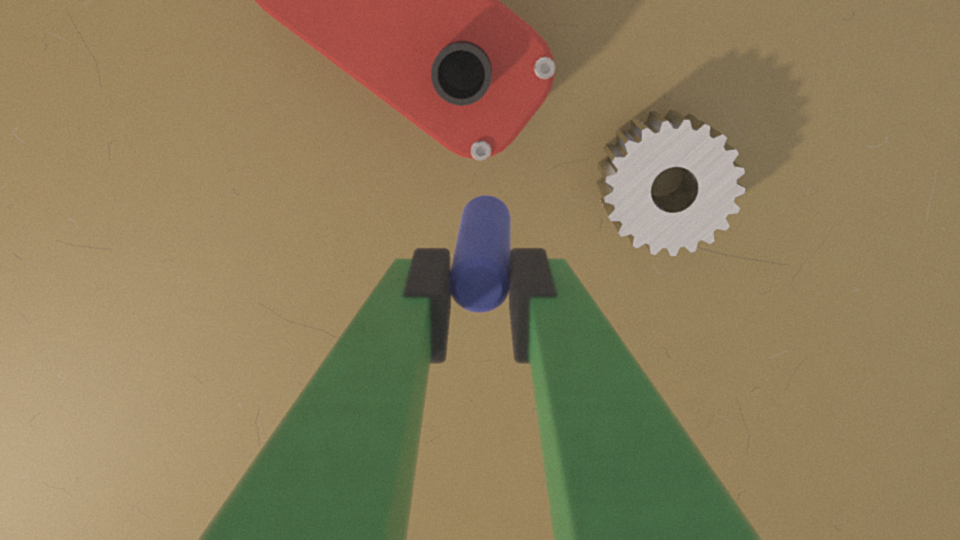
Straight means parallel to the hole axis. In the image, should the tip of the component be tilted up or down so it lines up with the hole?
down
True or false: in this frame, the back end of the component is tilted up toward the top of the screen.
False
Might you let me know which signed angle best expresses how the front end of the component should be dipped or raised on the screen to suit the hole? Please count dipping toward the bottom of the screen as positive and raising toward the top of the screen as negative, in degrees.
+2°
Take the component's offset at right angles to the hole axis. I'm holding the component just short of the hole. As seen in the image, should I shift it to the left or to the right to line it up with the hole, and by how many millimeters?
To the left, 6 mm
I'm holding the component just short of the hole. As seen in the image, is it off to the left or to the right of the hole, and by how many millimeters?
To the right, 6 mm
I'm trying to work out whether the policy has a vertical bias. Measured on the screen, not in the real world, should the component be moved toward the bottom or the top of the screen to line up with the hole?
Top
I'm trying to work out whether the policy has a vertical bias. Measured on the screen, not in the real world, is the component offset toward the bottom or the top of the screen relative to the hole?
Bottom
